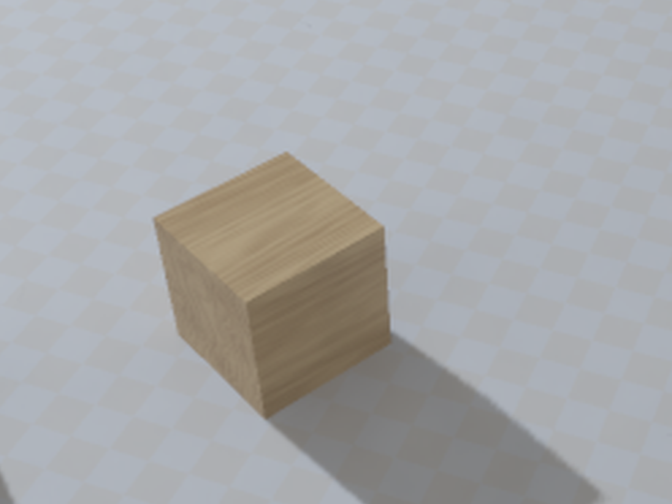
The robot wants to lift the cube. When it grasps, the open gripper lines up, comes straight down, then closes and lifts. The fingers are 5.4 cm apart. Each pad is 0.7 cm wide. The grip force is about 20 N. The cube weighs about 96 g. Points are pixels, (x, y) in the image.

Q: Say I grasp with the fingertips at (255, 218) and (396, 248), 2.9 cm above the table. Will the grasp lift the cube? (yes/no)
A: no
